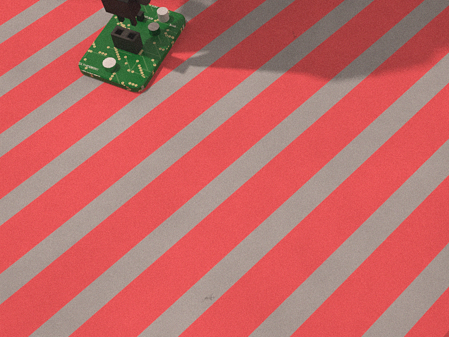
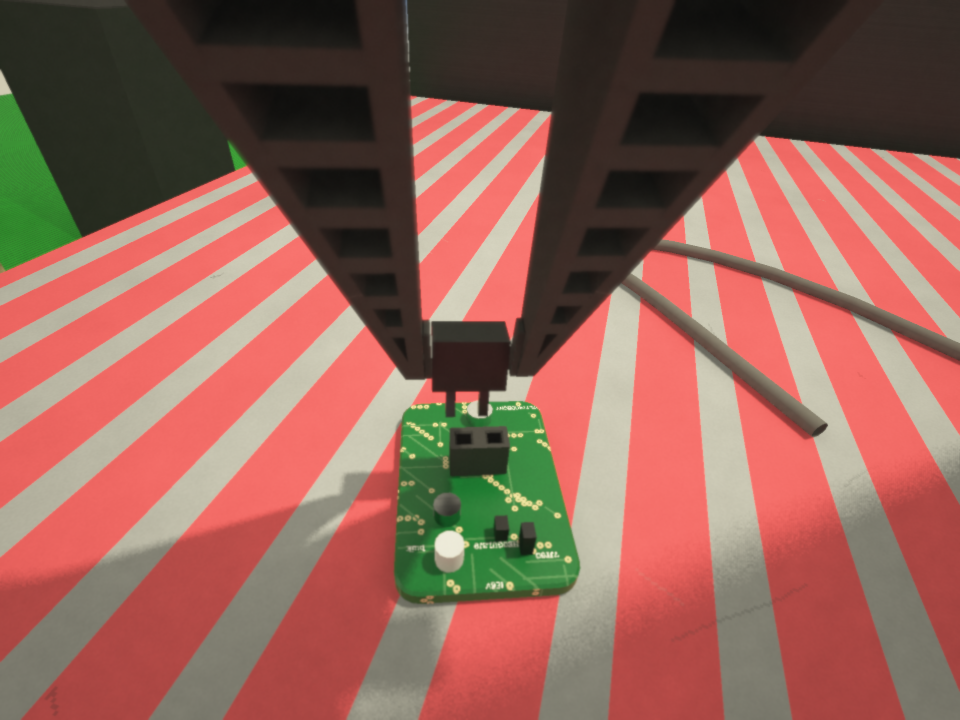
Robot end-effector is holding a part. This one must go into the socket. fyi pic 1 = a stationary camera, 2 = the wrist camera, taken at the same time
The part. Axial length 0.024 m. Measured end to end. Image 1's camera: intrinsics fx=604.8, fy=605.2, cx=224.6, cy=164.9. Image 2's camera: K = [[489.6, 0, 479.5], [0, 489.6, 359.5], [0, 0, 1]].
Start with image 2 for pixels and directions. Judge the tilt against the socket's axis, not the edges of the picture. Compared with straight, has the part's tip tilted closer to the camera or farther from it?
Closer to the camera.

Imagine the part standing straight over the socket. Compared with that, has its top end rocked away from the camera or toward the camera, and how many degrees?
Away from the camera, 5.2 degrees.

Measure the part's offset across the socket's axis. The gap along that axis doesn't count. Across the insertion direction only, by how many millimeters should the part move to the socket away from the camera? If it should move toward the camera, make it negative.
+1.2 mm

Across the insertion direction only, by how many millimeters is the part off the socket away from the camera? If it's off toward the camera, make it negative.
-1.2 mm

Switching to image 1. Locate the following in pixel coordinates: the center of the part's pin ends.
[128, 22]

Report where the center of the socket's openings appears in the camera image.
[125, 33]

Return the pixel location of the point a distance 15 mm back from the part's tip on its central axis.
[121, 3]

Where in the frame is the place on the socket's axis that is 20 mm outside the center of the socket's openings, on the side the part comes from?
[117, 7]

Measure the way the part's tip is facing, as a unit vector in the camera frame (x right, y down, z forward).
[0.10, 0.44, 0.89]

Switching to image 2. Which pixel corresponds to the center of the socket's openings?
[479, 437]

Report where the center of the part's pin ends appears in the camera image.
[466, 413]

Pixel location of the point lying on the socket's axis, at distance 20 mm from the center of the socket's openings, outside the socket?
[483, 378]

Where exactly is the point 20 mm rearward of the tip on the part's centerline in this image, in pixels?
[469, 344]

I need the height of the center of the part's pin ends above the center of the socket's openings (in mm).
9.4 mm

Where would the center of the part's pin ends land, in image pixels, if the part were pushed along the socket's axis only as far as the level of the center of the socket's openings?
[465, 439]

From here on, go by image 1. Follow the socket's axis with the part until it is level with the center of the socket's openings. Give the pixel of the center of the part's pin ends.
[131, 34]

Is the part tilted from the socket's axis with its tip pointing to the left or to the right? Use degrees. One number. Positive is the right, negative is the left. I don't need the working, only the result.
3.9
